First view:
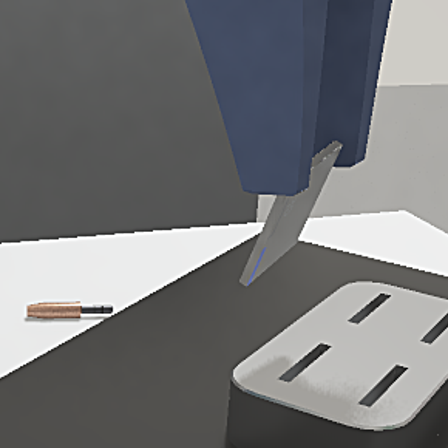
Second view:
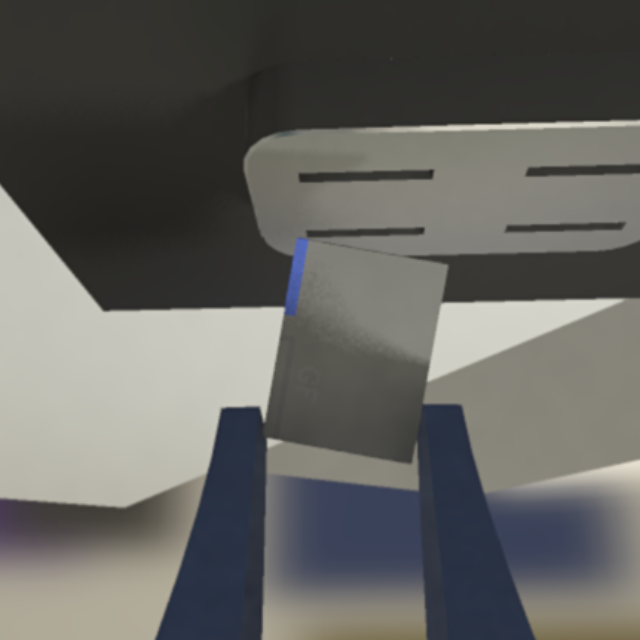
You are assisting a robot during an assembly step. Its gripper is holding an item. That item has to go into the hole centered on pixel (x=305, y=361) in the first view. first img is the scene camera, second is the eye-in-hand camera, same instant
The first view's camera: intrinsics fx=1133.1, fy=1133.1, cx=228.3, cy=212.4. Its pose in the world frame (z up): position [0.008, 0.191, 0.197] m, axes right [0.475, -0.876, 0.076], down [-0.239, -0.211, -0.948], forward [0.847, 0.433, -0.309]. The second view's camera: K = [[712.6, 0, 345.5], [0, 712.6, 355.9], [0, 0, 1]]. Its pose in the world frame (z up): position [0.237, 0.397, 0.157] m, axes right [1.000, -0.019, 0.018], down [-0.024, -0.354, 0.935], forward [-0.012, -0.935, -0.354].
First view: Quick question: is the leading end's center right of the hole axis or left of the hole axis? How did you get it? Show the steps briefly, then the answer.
Leading end at (268, 262), hole at (305, 361)
Gap along the axis ≈ 22.6 mm
Pushed straight in, it lands at (260, 348)
Its miss has a component of 46.2 px left
Scale that way ≈ 4.1 px/mm
Offset = 46.2 / 4.1 = 11.3 mm
Final answer: left
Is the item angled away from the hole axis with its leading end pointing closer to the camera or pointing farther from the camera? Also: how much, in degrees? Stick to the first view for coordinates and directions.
farther, 20°
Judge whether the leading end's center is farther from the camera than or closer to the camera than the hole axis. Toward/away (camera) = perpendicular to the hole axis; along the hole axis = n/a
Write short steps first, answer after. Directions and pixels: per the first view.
The first view: leading end at (268, 262), hole at (305, 361)
The second view: leading end at (372, 251), hole at (366, 176)
Let g be the gap along the axis, d the offset away from the first view's camera, and s the offset to the right in the first view
s ≈ -11.3 mm
In the first view it looks 22.6 mm out along the axis: 0.91 g + 0.42 d + 0.01 s = 22.6
In the second view it looks 0.6 mm across the axis (right is positive): 0.93 d + 0.37 s = 0.6
Solving: g = 22.6 mm, d = 5.1 mm
Final answer: farther
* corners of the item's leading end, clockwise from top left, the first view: (238, 282), (289, 238), (296, 243), (246, 287)
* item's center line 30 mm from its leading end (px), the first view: (311, 167)
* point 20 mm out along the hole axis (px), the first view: (313, 285)
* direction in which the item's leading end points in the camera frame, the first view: [-0.30, 0.73, 0.61]
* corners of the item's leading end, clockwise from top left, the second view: (297, 237), (448, 263), (447, 265), (298, 238)
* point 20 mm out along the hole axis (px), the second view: (369, 272)
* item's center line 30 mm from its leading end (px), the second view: (339, 437)
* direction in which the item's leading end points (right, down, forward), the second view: [0.18, -0.98, -0.03]
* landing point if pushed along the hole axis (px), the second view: (368, 132)
